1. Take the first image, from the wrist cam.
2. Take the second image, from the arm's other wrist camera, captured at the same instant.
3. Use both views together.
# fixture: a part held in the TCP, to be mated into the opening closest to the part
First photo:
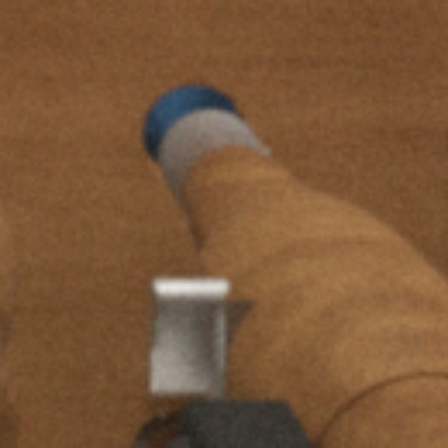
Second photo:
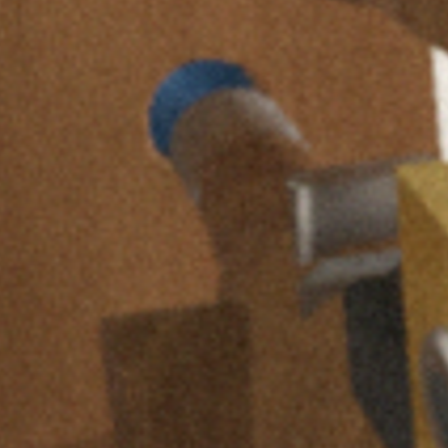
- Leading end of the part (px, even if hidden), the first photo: (203, 149)
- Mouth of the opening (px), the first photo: (194, 135)
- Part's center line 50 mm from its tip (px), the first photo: (387, 425)
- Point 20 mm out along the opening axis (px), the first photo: (241, 204)
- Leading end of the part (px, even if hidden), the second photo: (224, 136)
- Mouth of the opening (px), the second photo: (208, 119)
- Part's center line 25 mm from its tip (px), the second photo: (318, 276)
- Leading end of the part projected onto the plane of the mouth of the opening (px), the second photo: (208, 119)
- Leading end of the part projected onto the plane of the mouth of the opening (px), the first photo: (194, 135)

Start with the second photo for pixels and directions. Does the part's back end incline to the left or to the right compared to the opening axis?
Left

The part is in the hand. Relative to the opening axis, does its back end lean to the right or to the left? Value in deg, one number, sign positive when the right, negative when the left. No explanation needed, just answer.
-3

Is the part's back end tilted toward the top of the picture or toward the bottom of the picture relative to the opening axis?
Down

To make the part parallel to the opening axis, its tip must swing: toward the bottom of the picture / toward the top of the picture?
Down

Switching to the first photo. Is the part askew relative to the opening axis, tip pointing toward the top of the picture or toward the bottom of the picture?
Up

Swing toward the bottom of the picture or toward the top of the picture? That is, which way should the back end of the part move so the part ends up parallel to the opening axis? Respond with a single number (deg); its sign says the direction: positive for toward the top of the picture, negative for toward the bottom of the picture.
4

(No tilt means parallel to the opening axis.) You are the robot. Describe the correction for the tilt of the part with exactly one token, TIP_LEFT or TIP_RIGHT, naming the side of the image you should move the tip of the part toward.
TIP_RIGHT

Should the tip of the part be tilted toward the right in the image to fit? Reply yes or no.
yes
